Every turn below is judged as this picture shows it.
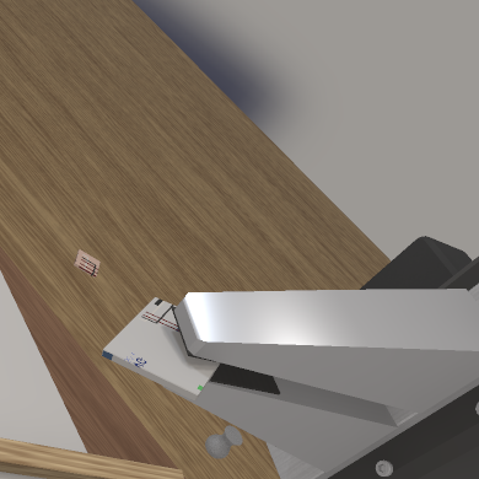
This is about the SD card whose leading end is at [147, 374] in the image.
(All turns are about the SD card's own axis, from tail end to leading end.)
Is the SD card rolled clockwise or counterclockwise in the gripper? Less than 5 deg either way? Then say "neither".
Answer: counterclockwise
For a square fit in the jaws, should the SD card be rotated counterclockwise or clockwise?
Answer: clockwise
